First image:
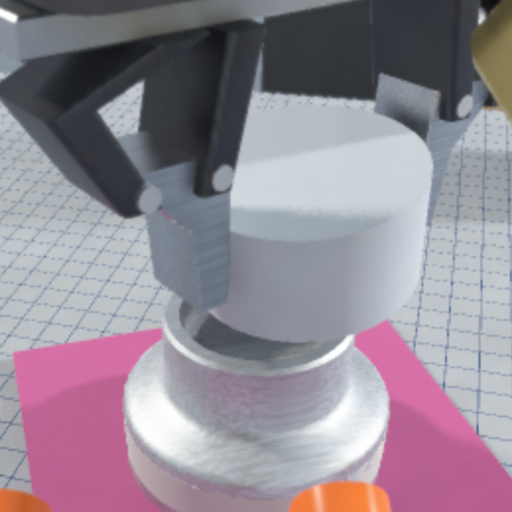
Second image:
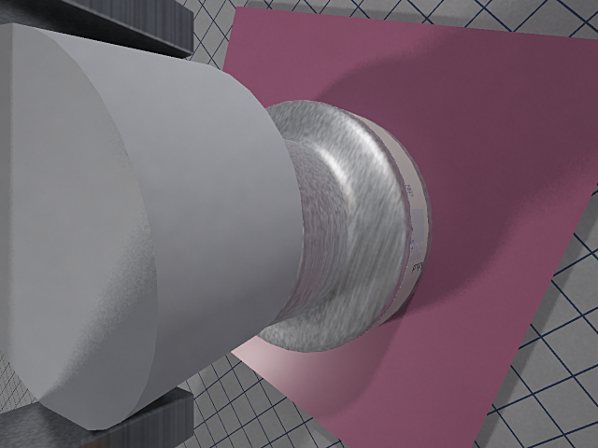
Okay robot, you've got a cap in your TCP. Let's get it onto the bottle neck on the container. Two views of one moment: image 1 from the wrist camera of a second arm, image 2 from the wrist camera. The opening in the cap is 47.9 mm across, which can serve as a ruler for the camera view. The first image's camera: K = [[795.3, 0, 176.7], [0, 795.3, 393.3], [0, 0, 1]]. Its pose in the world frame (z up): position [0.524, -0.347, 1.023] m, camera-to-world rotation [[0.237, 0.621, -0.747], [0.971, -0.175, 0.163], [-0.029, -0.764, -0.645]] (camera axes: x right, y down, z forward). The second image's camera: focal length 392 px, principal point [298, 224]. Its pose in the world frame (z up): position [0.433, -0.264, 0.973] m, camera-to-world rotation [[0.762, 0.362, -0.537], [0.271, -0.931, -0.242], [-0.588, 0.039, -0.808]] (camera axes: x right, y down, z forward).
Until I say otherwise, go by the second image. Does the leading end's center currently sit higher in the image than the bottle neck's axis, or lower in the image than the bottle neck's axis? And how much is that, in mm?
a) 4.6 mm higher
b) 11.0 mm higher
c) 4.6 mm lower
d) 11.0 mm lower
a
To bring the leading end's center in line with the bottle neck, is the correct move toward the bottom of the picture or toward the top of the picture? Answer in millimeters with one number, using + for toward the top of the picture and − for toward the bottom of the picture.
-4.6
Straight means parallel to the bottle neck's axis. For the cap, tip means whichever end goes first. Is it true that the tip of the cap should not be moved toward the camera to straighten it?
No
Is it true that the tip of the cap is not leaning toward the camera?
Yes
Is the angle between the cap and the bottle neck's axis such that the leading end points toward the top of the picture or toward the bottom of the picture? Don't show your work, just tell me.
Up
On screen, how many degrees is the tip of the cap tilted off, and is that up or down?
8°, up
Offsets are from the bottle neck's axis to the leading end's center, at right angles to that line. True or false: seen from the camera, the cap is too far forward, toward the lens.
True
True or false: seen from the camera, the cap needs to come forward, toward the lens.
False
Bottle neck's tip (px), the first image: [258, 312]
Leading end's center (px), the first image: [303, 266]
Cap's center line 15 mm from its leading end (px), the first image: [302, 210]
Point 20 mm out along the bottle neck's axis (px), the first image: [261, 239]
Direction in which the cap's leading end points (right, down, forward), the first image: [0.12, 0.68, 0.72]
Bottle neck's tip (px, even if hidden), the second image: [216, 232]
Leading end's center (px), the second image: [185, 211]
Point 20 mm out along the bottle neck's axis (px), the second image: [135, 238]
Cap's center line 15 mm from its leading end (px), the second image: [107, 226]
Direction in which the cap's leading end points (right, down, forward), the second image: [0.55, -0.18, 0.82]
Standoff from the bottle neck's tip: 15.5 mm
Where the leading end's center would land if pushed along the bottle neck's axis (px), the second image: [245, 210]
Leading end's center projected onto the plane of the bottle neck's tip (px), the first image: [298, 322]
